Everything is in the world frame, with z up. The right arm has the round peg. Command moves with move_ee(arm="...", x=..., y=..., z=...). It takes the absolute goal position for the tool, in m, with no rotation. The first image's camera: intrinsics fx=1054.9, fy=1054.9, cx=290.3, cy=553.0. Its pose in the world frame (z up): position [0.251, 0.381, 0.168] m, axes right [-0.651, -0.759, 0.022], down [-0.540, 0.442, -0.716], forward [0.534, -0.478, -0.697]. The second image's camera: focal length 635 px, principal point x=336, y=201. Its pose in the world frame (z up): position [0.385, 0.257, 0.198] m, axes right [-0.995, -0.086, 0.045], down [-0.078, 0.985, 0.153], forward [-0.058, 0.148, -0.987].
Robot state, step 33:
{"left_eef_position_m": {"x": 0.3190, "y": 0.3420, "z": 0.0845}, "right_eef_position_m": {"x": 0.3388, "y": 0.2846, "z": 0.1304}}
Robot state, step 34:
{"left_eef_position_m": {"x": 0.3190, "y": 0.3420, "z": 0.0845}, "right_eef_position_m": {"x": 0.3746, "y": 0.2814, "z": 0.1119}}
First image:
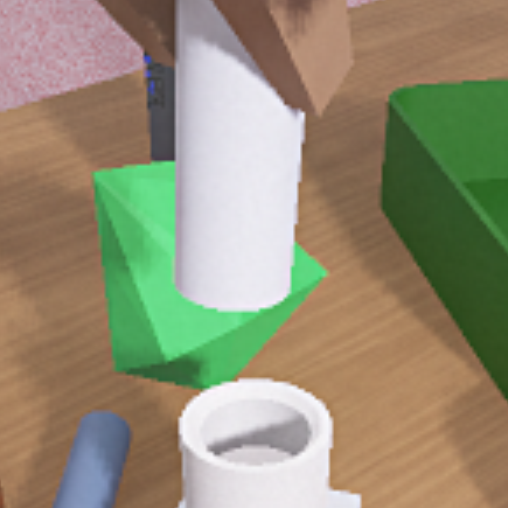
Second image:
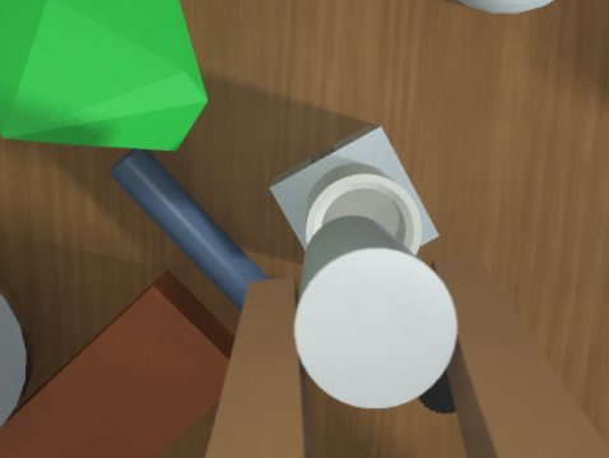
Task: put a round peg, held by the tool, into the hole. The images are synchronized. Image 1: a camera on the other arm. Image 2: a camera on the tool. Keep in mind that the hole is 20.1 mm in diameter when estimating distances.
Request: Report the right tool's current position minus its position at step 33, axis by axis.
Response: {"x": 0.0358, "y": -0.0032, "z": -0.0185}

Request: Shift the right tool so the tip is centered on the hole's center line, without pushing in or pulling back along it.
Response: move_ee(arm="right", x=0.3702, y=0.2801, z=0.1119)
